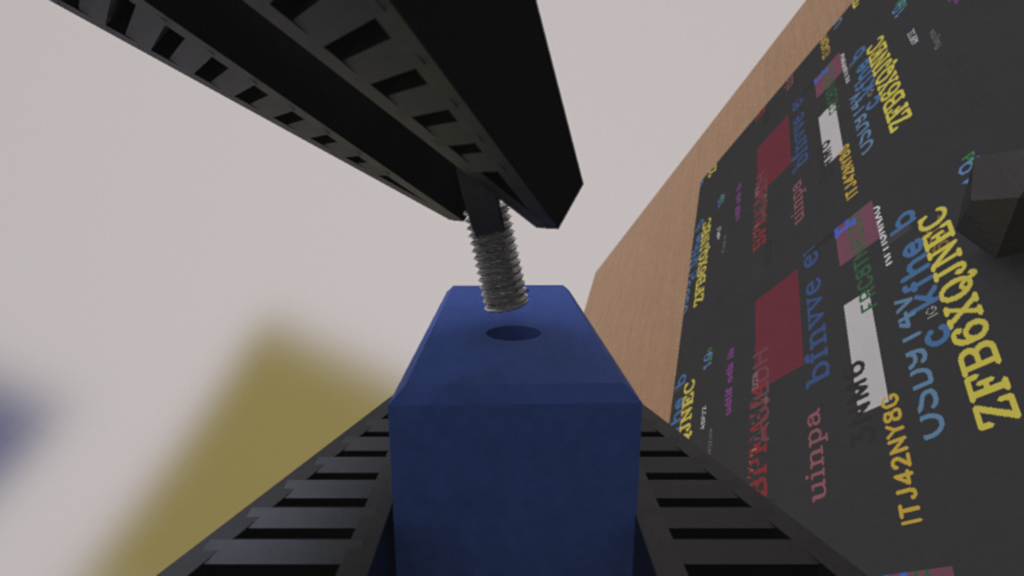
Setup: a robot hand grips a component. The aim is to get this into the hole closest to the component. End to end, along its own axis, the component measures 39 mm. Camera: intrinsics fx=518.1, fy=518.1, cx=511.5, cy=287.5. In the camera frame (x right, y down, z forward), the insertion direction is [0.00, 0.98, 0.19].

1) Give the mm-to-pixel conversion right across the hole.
6.1
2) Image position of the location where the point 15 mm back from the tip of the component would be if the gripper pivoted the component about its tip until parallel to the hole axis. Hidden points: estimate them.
[506, 218]
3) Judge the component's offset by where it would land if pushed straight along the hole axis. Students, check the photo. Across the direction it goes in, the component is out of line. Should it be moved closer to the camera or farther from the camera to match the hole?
Closer
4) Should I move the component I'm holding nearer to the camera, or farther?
I should move it nearer.
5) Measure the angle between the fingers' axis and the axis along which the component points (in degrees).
41°
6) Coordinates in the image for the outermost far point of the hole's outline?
[513, 325]
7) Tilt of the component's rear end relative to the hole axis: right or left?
left
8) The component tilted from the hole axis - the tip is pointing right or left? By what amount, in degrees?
right, 11°
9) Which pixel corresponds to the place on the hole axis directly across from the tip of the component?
[513, 312]
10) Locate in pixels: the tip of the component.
[507, 305]
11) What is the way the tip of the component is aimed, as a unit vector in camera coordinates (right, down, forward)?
[0.20, 0.95, 0.24]
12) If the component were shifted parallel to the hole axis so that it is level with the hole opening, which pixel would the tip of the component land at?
[507, 325]
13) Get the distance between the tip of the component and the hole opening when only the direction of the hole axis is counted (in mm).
3.5 mm
